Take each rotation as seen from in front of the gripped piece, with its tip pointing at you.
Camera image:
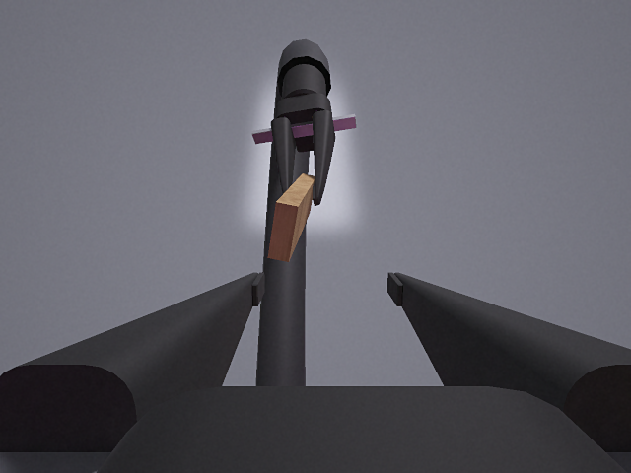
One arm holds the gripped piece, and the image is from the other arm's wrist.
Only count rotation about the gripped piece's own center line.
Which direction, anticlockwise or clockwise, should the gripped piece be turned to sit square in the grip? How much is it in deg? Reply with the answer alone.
19.2 deg anticlockwise
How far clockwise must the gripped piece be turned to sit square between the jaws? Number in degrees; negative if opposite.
-19.2
